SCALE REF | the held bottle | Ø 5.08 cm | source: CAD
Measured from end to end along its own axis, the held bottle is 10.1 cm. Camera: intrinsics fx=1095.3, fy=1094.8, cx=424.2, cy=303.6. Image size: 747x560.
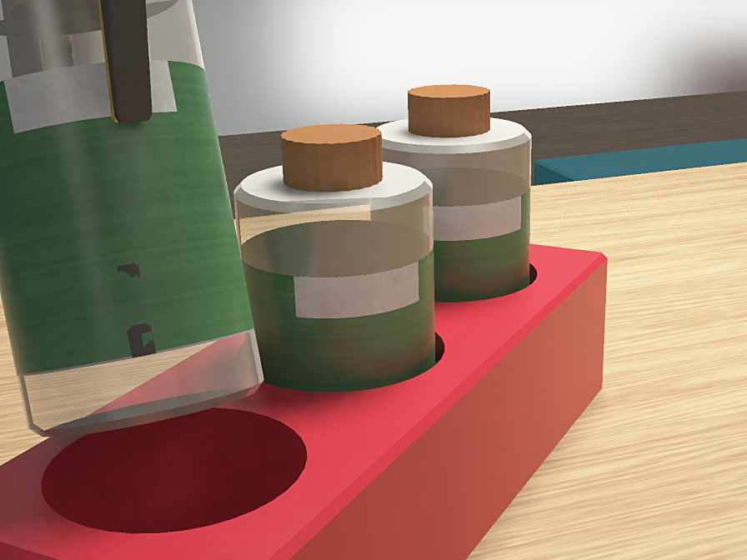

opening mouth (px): (177, 463)
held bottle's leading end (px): (150, 410)
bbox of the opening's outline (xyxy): [41, 407, 306, 533]
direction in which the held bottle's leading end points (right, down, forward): [0.18, 0.98, 0.05]
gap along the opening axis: 9.4 mm
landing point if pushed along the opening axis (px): (154, 449)
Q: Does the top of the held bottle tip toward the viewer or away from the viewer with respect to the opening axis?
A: away
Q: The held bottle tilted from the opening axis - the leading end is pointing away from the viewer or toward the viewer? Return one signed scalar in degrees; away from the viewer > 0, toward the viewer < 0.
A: -19
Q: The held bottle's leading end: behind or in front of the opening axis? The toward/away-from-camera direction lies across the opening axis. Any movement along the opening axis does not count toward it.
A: behind
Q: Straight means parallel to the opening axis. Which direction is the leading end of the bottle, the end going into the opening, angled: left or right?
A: right
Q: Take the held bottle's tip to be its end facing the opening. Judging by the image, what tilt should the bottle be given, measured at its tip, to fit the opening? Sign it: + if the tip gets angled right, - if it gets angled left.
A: -5°
